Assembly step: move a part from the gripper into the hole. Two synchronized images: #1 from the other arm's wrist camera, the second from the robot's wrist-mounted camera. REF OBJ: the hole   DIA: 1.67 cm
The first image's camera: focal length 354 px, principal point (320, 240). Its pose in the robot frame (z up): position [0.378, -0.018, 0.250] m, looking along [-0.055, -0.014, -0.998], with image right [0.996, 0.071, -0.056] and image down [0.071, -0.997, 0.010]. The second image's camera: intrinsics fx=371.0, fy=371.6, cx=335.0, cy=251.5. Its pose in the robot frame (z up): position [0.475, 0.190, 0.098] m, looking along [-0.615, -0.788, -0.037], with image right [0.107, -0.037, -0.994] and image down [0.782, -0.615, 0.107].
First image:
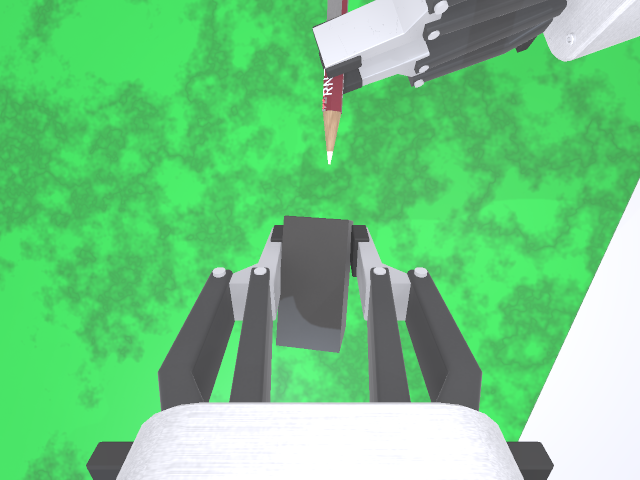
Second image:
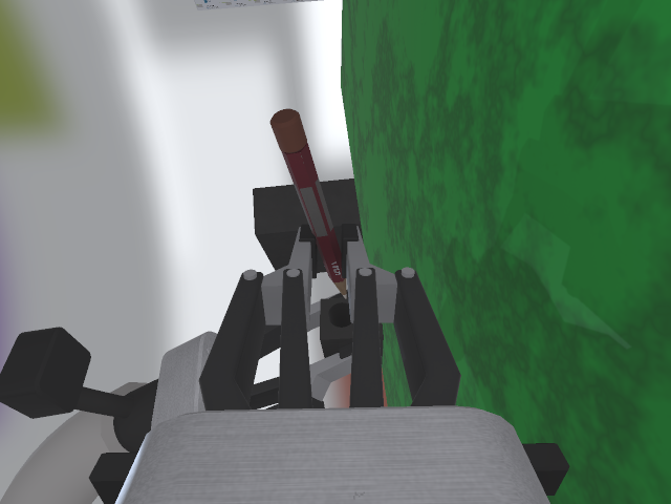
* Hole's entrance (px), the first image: (316, 217)
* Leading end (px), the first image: (329, 164)
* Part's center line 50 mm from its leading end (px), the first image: (335, 46)
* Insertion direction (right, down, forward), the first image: [-0.07, 1.00, 0.05]
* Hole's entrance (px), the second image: (341, 314)
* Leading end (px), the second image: (345, 298)
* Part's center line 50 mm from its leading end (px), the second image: (326, 241)
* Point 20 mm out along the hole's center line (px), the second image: (339, 297)
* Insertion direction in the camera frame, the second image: [0.07, 0.61, 0.79]
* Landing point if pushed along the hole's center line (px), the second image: (348, 319)
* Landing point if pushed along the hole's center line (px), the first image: (325, 218)

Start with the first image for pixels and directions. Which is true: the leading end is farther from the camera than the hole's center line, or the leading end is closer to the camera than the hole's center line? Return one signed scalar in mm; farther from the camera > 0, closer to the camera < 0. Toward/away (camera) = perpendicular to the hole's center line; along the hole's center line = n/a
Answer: 3

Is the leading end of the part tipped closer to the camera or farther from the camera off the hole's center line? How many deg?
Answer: Farther, 7°

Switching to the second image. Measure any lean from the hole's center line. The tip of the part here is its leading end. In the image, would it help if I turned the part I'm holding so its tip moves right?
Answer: No

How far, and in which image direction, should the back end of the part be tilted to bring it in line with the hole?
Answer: 7° to the right

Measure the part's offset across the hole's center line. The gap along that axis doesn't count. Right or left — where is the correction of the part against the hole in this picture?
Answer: Left

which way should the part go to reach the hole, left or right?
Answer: left
